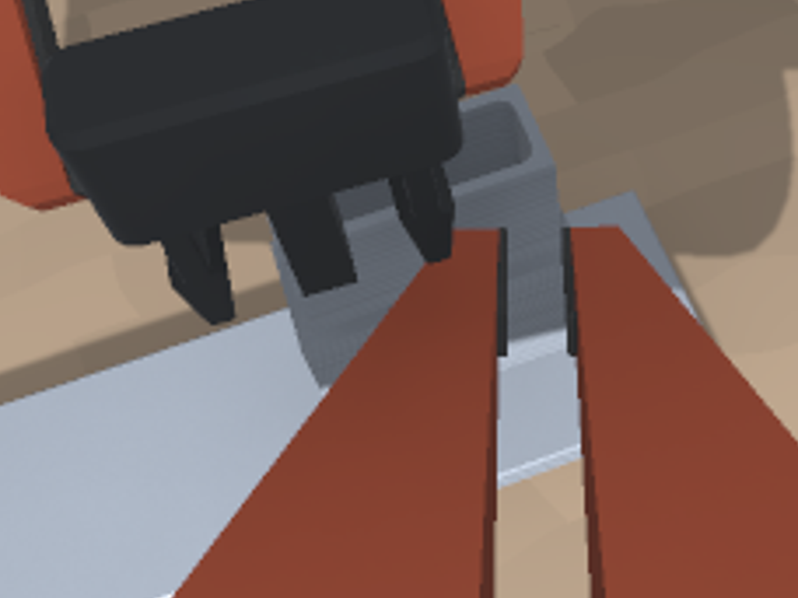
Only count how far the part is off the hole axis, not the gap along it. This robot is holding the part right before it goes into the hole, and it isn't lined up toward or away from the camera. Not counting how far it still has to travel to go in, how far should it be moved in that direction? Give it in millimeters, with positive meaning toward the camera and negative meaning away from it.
-14 mm
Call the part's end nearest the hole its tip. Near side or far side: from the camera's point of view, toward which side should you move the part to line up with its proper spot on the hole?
Far side
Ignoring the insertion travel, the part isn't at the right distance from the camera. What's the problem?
It's too close to the camera.
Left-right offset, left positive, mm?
11 mm
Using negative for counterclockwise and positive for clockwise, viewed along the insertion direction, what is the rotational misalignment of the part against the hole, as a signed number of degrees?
+3.5°
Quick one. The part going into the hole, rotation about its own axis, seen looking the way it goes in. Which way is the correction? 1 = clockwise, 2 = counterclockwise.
2
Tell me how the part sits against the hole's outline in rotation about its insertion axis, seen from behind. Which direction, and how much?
Clockwise, 3.5 degrees
